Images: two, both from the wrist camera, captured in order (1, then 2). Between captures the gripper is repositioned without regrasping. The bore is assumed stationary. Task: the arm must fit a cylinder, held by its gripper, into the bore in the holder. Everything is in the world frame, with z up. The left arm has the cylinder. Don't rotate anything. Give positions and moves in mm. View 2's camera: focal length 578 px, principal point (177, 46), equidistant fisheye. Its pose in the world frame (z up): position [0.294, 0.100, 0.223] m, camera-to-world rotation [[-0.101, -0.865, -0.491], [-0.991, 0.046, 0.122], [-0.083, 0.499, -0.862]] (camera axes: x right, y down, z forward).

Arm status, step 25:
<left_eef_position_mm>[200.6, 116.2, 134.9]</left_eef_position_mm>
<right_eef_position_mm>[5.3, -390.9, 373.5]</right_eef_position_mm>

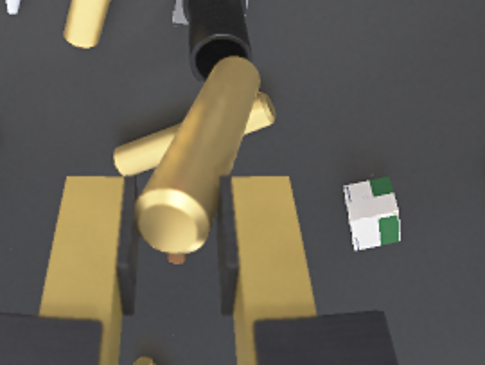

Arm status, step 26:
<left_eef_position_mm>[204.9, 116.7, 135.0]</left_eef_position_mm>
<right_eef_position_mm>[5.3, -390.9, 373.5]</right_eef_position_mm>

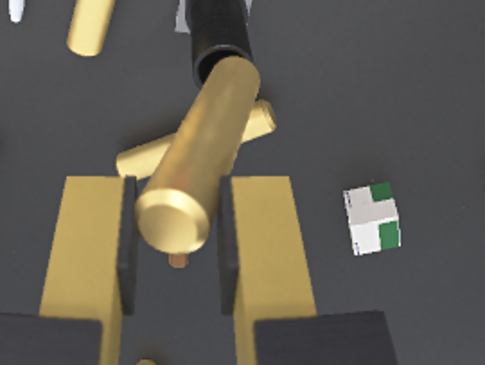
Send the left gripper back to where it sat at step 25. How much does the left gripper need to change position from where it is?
[-4.3, -0.5, -0.1]
